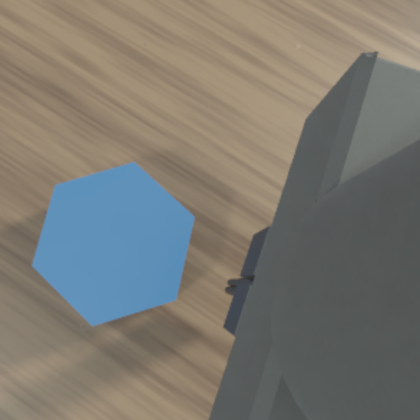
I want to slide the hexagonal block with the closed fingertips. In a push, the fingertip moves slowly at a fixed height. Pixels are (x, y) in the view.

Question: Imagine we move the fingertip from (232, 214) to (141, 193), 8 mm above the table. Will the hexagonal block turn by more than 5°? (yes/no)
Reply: yes
